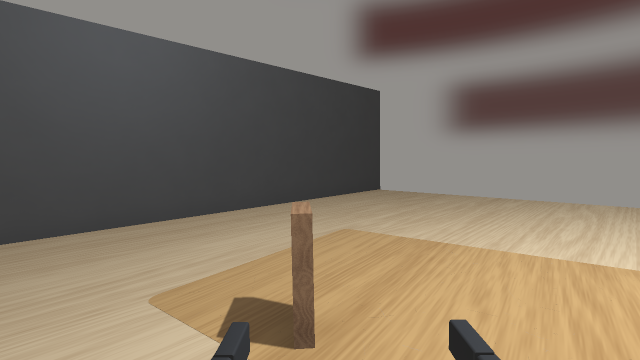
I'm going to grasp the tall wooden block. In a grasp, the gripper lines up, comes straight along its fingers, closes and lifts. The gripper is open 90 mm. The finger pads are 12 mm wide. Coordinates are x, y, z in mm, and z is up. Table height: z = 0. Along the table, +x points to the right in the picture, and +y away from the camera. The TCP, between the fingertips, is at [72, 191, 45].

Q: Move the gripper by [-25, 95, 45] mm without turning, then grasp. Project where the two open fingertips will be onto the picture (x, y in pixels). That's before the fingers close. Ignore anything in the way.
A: [243, 206] and [363, 204]

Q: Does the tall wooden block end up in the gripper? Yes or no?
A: Yes

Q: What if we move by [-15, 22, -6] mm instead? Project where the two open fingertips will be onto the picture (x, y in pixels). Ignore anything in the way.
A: [232, 323] and [403, 321]

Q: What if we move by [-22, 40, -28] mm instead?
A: [228, 344] and [382, 343]

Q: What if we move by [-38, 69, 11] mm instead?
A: [215, 264] and [349, 262]
